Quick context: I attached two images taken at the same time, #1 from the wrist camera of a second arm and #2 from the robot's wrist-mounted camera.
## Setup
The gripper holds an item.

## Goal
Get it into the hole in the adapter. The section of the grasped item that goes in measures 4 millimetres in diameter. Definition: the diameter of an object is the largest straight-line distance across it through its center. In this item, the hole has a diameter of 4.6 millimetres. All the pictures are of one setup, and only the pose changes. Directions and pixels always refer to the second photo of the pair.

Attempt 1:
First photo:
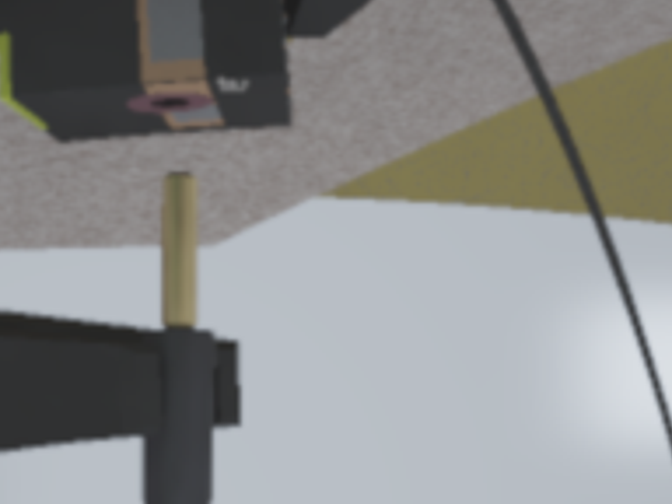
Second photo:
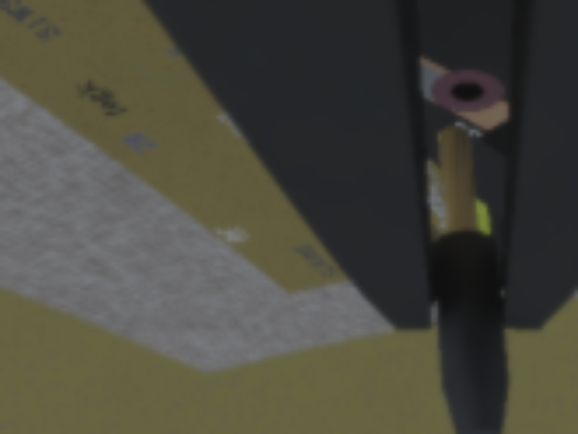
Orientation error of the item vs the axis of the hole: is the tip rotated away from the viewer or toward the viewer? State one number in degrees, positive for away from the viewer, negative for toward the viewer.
0

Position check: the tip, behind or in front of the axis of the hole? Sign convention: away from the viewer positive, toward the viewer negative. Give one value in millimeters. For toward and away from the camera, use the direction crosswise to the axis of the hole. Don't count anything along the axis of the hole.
-1
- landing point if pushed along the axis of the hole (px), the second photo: (453, 86)

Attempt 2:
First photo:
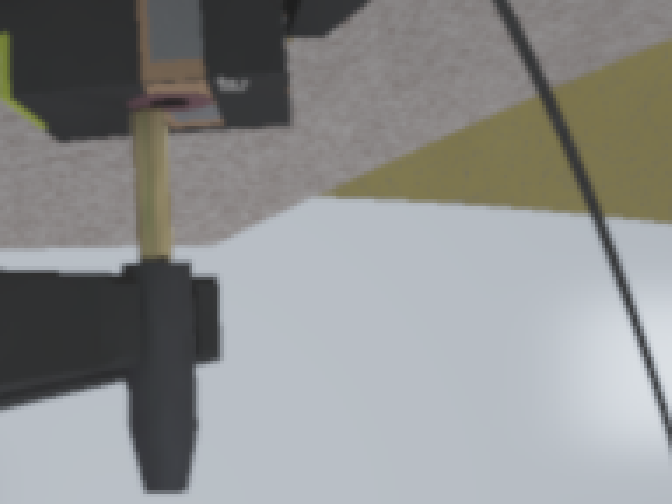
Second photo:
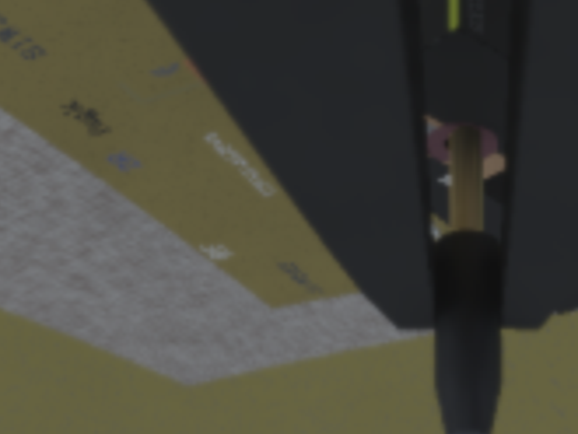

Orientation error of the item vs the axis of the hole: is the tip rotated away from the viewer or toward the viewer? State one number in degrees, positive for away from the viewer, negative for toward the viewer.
0

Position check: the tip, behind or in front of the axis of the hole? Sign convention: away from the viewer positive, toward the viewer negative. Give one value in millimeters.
-3
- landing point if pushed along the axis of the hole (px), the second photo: (466, 130)

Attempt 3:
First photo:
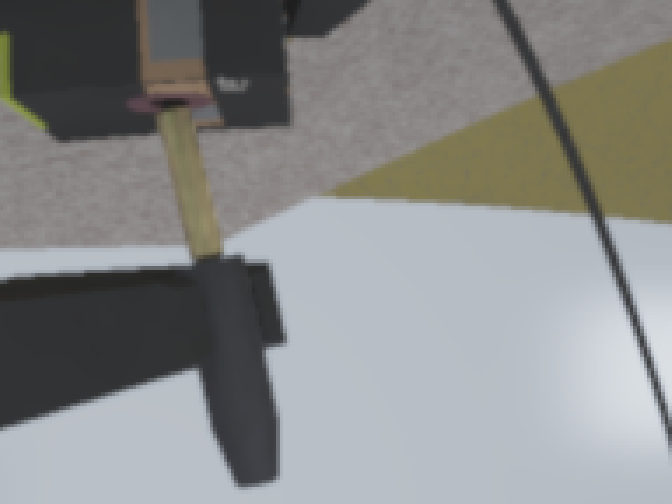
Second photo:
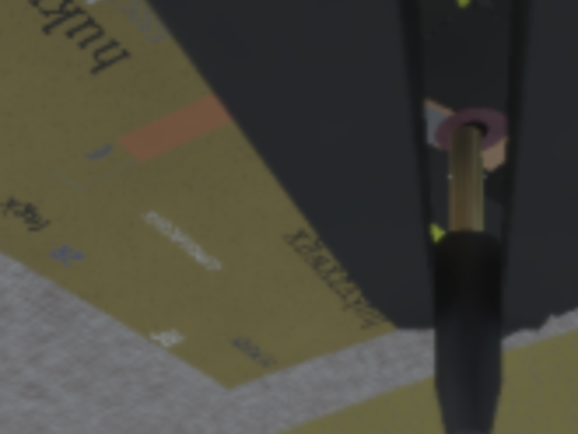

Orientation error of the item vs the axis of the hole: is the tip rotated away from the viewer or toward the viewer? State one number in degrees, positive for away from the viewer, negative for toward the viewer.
-2

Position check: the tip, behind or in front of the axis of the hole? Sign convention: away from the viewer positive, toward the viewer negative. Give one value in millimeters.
-1
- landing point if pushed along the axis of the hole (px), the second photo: (465, 129)

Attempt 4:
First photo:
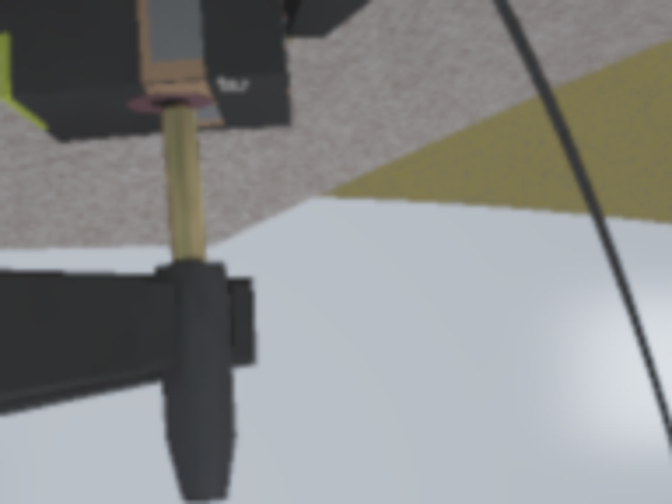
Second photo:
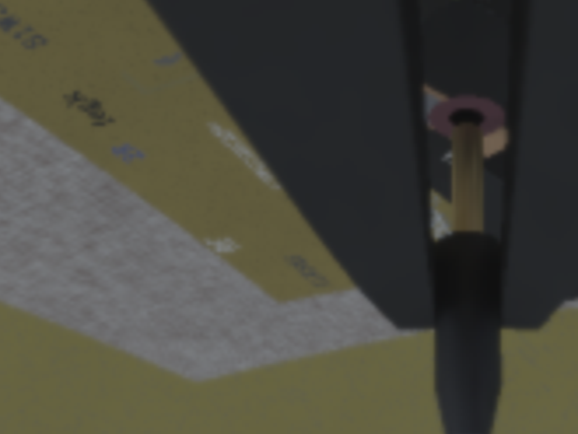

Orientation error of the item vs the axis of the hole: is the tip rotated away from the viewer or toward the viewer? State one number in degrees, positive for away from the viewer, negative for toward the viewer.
-2

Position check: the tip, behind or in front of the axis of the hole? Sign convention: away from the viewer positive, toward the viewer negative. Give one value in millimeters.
1
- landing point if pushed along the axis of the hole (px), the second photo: (466, 123)

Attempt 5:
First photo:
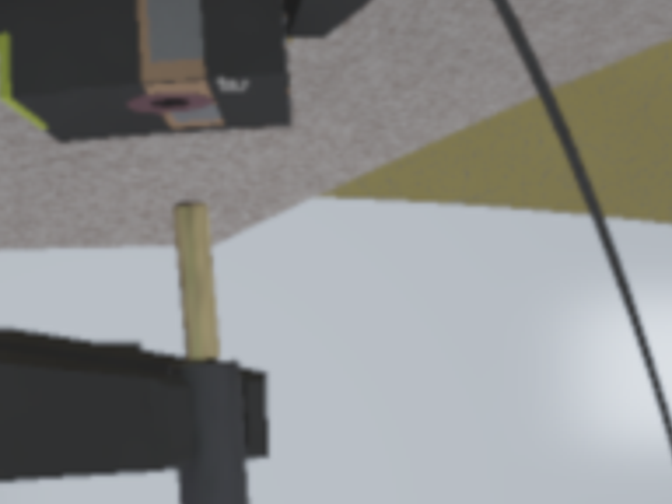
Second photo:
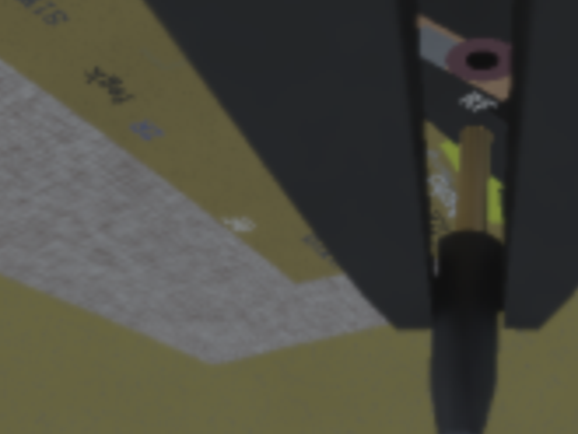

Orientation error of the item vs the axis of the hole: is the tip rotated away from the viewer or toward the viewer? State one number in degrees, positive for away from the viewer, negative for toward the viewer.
0

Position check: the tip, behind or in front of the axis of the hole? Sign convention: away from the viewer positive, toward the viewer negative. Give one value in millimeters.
1
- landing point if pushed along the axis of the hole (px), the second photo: (475, 66)

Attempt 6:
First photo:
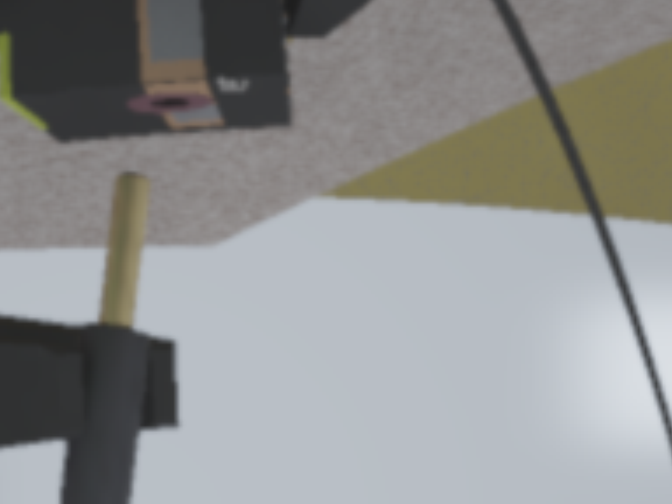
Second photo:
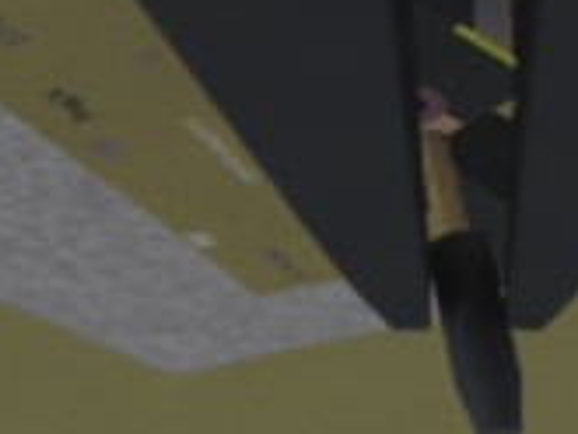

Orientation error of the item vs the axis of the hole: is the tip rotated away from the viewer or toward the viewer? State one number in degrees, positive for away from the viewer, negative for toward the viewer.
1

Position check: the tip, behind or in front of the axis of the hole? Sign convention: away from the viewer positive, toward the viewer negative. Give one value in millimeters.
-4
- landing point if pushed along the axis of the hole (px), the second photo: (430, 89)
